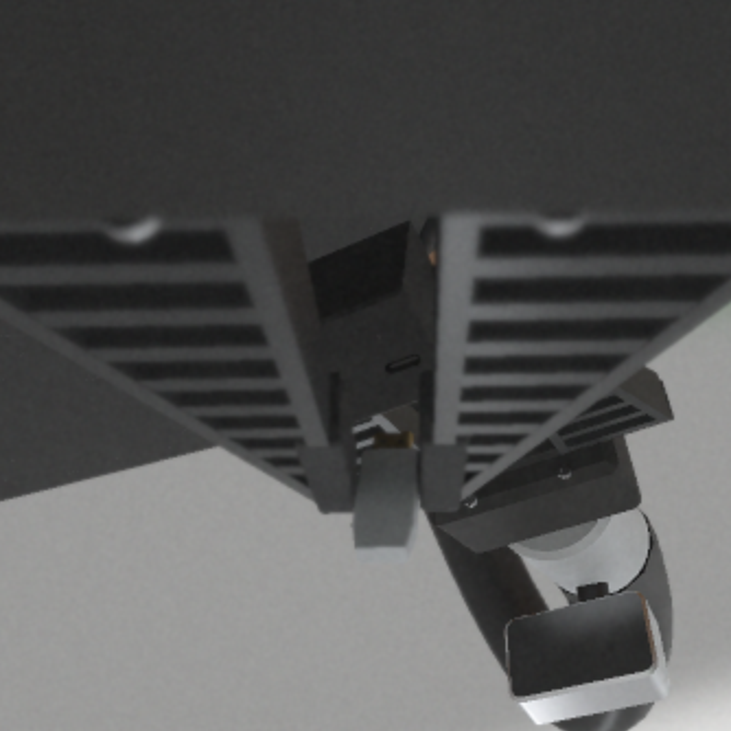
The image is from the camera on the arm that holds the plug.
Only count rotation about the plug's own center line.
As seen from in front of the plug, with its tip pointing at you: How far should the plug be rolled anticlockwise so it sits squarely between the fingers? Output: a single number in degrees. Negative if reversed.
4

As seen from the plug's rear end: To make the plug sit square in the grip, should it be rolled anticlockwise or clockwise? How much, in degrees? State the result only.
Clockwise, 4 degrees
